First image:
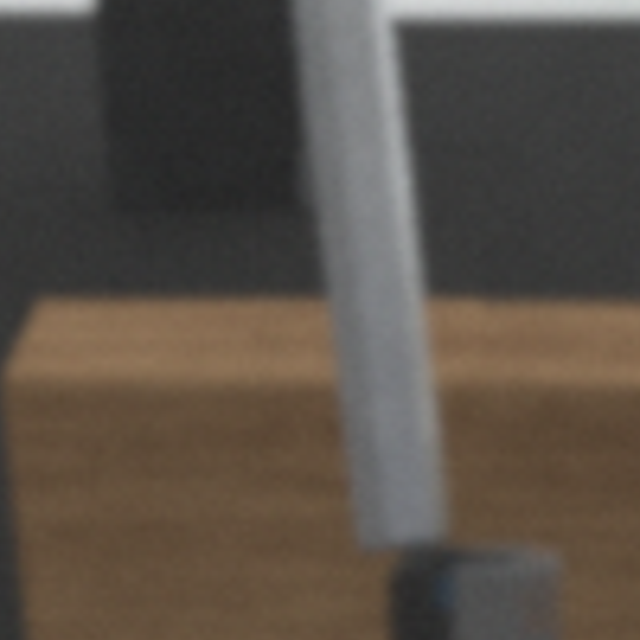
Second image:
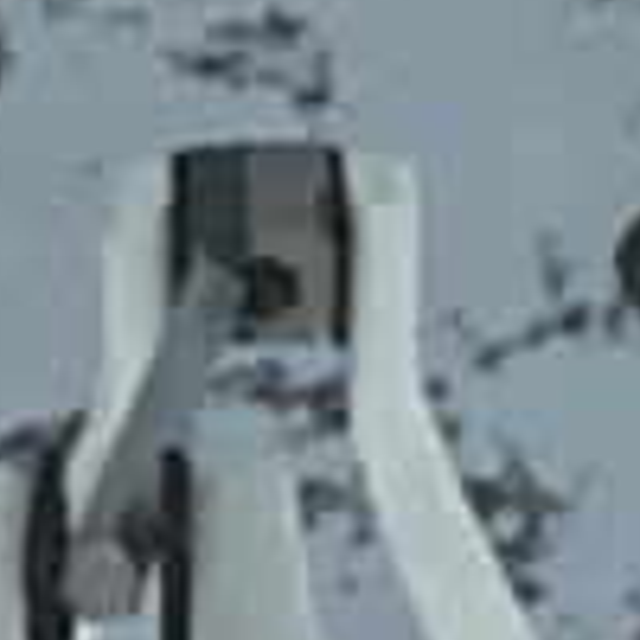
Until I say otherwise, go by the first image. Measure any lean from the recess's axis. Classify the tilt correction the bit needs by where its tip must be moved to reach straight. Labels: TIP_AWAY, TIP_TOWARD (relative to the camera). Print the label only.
TIP_AWAY
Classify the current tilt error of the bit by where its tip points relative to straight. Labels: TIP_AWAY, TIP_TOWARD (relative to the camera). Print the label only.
TIP_TOWARD
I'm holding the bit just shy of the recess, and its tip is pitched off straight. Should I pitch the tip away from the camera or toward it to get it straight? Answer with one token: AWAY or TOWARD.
AWAY
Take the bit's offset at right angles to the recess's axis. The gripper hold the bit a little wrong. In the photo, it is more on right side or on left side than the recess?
Left side
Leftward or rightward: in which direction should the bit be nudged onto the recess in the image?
Rightward
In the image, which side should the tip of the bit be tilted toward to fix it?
Left
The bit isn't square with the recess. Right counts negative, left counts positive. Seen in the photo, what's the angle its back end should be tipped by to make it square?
-6°
